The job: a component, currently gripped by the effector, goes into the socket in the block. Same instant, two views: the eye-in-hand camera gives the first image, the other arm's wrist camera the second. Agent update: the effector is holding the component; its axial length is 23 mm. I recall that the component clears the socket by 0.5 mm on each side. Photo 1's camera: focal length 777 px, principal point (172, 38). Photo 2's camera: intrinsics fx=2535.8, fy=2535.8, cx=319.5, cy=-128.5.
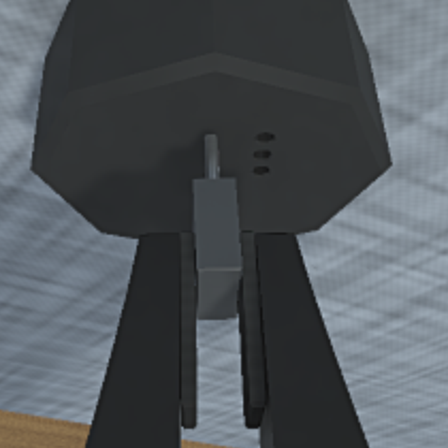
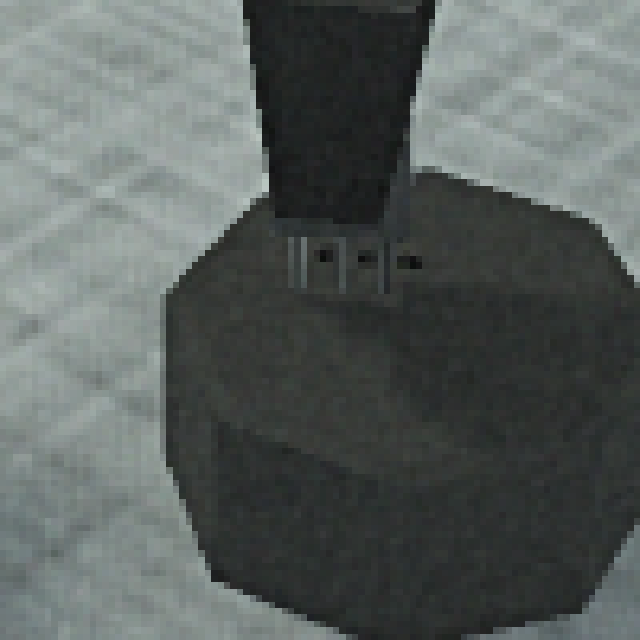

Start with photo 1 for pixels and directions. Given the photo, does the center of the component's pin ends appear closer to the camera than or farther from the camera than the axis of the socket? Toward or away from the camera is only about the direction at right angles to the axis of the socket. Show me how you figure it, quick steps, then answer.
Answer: Photo 1: tip at (210, 156), socket at (262, 155)
Photo 2: tip at (341, 287), socket at (369, 258)
Let g be the gap along the axis, d the offset away from photo 1's camera, and s the offset to the right in photo 1
s ≈ -8.5 mm
In photo 1 it looks -0.6 mm out along the axis: 0.85 g + 0.52 d + 0.02 s = -0.6
In photo 2 it looks -3.3 mm across the axis (right is positive): 1.0 d - 0.04 s = -3.3
Solving: g = 1.7 mm, d = -3.6 mm
Answer: Closer
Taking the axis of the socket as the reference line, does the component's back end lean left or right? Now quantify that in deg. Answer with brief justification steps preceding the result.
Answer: Tip at (210, 156)
20 mm back along its center line: (216, 273)
If it were straight, that would be at (215, 276)
The difference has a component of 2.2 px right
At about 7.0 px/mm, that's 2.2 / 7.0 = 0.3 mm
Its back end leans asin(0.3 / 20) = 1° that way, so its tip points left
Answer: Right, 1°
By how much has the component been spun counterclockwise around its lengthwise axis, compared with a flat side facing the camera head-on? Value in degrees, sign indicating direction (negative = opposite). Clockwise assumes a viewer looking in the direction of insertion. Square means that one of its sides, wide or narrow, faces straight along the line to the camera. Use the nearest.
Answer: -3
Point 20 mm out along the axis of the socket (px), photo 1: (273, 272)
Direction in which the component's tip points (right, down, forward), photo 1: [-0.02, -0.74, 0.68]
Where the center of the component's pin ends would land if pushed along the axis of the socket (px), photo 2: (340, 299)
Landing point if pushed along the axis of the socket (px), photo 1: (209, 146)
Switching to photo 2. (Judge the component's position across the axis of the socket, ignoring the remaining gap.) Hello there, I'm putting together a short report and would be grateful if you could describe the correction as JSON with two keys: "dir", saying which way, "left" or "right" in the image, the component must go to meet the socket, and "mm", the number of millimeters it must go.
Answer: {"dir": "right", "mm": 3.3}
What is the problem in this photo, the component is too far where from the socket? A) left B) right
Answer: A
